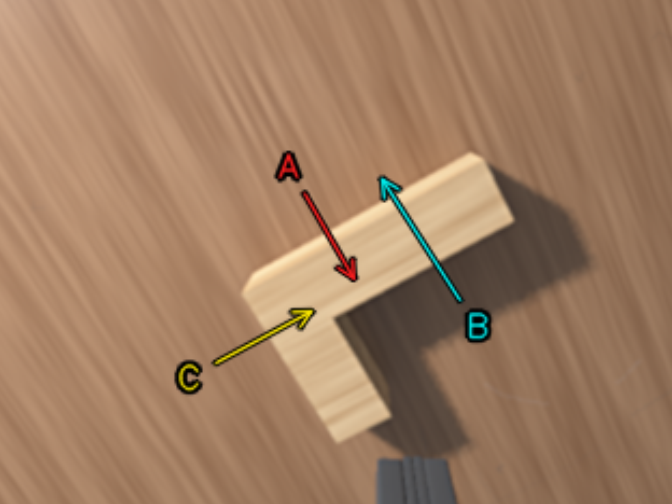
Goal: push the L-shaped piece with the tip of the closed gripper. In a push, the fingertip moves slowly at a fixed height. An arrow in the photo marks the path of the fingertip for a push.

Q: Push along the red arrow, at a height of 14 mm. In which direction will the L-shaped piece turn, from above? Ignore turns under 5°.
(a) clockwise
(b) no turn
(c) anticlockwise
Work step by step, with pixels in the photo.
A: The push goes from (304, 193) to (353, 278).
In the photo, it goes mostly down.
The center of mass is at (361, 288).
The push's line passes through the center of mass.
Pushing down, through the center of mass, slides it with almost no turn.
Answer: b
